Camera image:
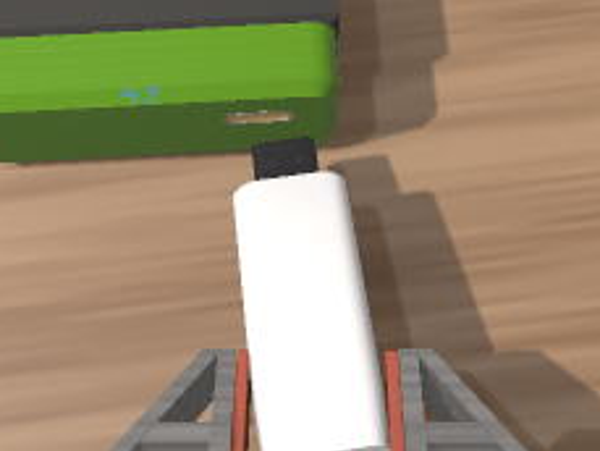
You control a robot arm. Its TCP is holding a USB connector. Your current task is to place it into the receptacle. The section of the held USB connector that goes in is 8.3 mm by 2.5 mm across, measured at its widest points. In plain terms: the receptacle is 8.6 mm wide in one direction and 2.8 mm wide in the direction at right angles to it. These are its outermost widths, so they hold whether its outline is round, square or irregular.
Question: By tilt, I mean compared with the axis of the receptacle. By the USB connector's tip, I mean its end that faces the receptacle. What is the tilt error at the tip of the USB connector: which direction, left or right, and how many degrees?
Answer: Left, 5°

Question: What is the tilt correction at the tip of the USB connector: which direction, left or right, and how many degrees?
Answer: Right, 5°

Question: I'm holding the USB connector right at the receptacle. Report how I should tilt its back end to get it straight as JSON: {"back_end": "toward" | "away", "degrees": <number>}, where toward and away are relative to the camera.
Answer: {"back_end": "away", "degrees": 13}

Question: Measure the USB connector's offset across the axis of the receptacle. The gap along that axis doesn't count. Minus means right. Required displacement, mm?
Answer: 3 mm
